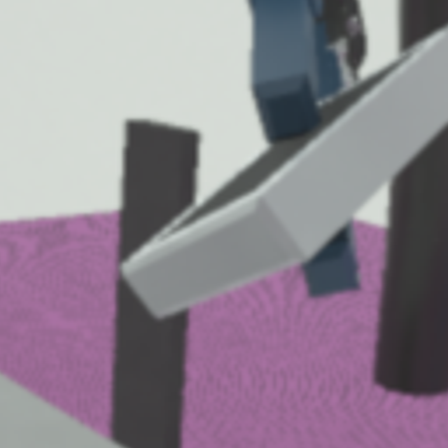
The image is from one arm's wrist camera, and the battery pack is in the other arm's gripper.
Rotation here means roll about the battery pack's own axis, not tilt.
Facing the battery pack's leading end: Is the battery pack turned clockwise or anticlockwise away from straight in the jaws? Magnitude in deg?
31 deg anticlockwise
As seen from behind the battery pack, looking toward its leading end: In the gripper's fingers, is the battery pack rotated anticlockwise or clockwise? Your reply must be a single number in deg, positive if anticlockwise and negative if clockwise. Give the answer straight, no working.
-31
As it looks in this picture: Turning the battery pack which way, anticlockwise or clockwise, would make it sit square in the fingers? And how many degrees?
31 deg clockwise
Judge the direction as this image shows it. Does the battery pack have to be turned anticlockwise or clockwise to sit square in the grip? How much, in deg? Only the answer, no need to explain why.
31 deg clockwise
